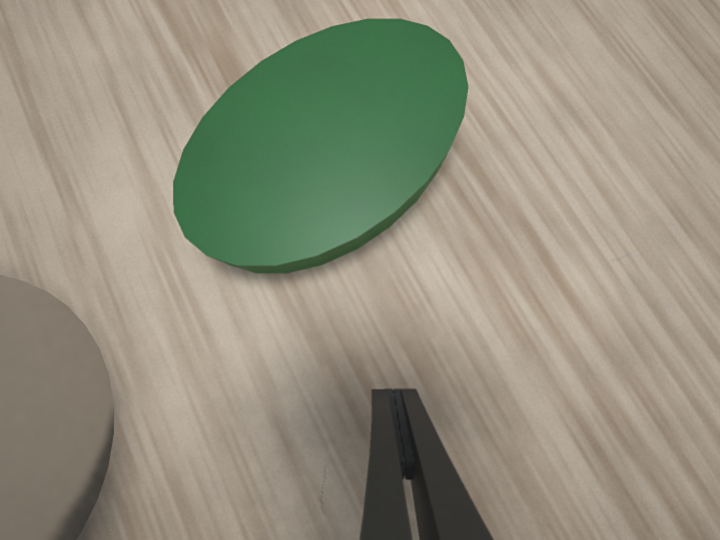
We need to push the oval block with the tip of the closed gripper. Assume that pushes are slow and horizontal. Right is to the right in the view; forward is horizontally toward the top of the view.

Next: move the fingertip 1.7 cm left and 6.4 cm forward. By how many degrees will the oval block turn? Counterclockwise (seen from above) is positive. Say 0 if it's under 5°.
0

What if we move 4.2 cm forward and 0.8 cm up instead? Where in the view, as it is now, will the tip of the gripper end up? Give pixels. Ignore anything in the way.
(393, 259)
